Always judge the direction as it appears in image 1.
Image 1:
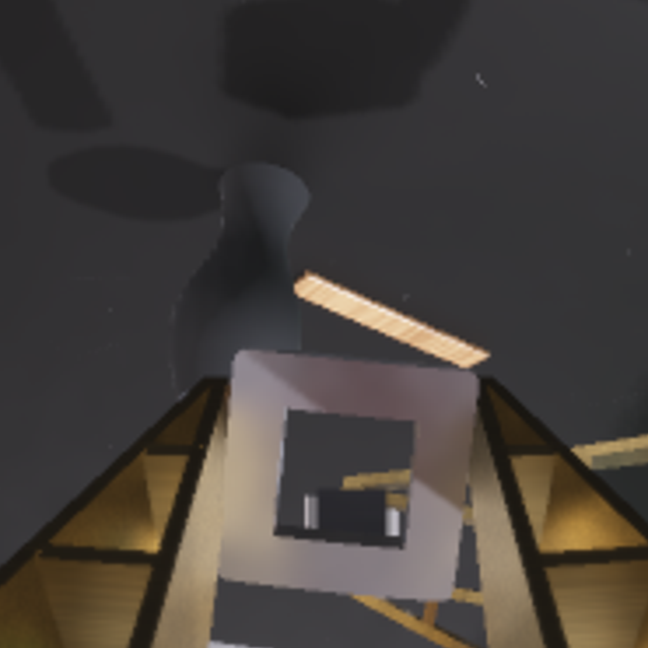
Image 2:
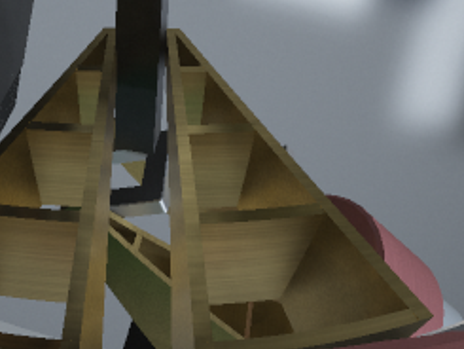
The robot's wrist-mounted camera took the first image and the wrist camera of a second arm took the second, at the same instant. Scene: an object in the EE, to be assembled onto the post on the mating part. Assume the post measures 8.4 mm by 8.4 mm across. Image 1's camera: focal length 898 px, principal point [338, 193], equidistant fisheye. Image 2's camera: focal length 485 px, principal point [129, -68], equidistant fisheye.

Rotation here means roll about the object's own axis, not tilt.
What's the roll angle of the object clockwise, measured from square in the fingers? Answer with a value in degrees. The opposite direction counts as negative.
6
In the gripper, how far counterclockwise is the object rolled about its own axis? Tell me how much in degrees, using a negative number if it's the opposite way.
-6
